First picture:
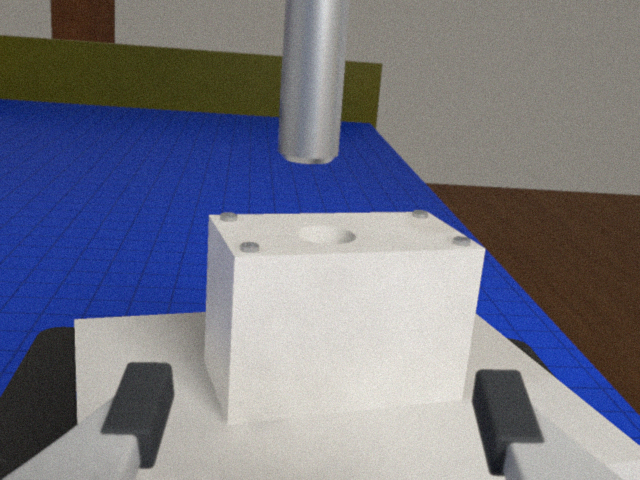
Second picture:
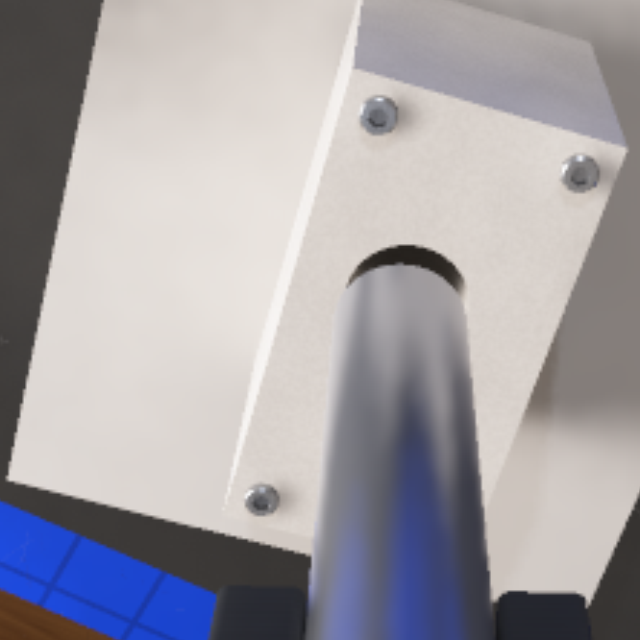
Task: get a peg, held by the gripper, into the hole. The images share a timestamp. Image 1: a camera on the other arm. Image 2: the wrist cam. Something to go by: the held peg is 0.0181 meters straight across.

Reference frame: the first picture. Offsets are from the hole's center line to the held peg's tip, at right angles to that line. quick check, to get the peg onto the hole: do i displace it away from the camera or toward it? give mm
away from the camera, 6 mm

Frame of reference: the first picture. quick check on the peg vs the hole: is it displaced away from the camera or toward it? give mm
toward the camera, 6 mm

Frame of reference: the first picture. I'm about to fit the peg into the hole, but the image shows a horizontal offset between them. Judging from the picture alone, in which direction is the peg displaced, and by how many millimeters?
Left, 8 mm.
